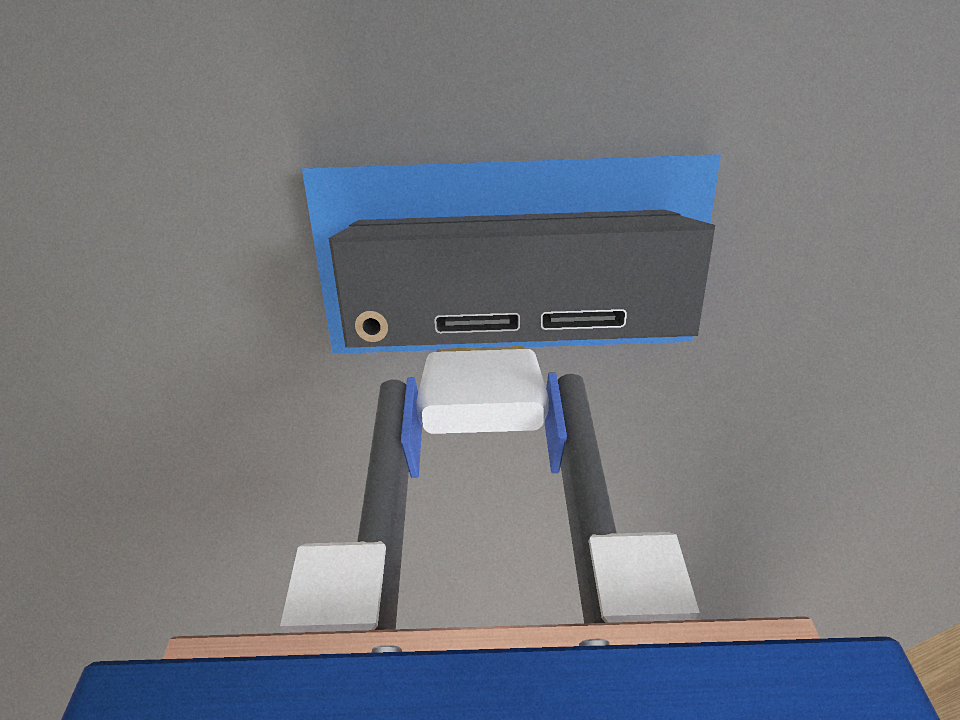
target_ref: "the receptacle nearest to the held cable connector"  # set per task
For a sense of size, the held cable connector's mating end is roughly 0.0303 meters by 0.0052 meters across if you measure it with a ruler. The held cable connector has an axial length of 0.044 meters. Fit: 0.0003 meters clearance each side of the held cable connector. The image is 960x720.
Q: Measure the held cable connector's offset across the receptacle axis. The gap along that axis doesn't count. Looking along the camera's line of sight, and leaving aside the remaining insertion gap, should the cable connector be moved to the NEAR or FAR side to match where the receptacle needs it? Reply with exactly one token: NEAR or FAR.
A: NEAR

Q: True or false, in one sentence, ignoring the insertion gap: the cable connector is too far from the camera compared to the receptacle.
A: True, it is too far from the camera.

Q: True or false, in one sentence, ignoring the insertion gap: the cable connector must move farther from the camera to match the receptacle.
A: False, it must not move farther from the camera.

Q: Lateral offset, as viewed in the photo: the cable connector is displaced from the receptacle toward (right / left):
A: Right

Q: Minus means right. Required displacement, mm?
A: 0.9 mm

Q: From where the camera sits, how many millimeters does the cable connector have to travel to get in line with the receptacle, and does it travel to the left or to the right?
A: 0.9 mm, to the left
